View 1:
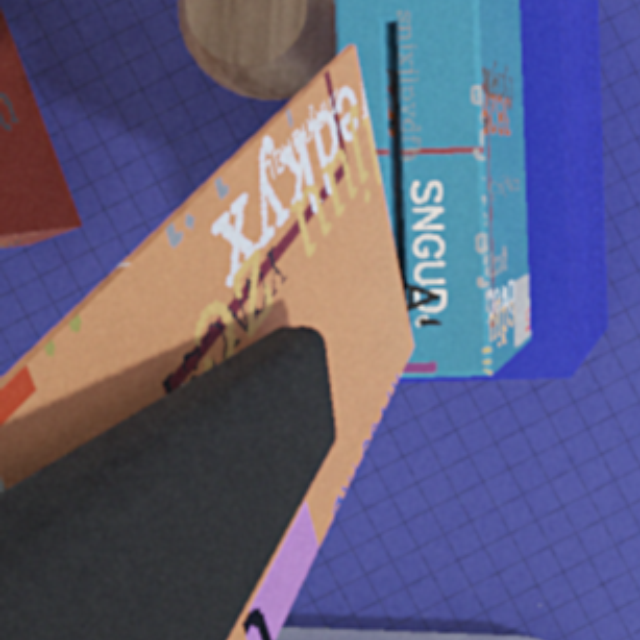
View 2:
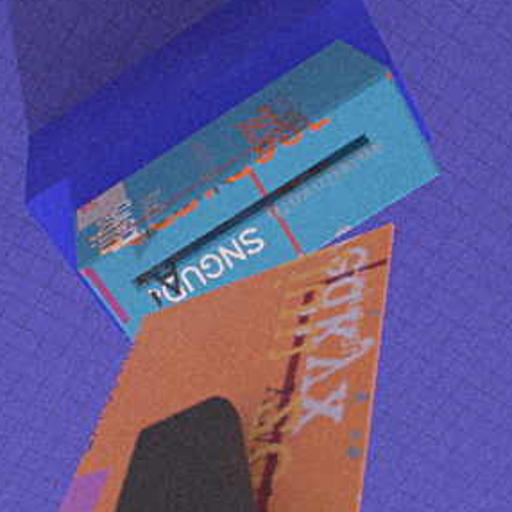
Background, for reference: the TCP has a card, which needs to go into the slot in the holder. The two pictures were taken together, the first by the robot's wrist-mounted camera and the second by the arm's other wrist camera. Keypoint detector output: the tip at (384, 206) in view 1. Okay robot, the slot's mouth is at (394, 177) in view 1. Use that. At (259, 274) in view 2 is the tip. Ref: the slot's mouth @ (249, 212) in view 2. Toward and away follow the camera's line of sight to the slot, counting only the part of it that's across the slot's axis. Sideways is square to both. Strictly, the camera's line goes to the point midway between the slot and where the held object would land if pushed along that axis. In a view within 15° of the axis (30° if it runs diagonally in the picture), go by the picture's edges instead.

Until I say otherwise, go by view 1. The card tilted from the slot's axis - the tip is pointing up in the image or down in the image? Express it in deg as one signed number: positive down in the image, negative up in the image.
-24
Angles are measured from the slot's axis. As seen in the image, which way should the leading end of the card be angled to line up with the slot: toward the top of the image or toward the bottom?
bottom
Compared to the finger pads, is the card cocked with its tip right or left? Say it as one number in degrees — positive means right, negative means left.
0
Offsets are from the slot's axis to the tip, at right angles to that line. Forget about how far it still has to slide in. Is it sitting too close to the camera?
Yes
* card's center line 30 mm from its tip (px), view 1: (316, 309)
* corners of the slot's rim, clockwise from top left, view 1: (383, 22), (395, 21), (406, 331), (394, 331)
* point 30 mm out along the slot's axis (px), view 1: (327, 182)
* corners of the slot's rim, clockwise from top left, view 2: (134, 279), (365, 133), (370, 142), (140, 287)
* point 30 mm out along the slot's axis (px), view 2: (282, 268)
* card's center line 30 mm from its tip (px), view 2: (228, 376)
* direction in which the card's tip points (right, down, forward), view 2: [0.26, -0.61, 0.75]
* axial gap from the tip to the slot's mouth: 18.3 mm
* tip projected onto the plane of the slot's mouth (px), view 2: (242, 239)
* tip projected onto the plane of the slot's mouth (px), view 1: (419, 200)
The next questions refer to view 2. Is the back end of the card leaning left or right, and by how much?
Left, 24°
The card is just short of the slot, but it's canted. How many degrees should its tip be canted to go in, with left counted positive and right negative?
+24°
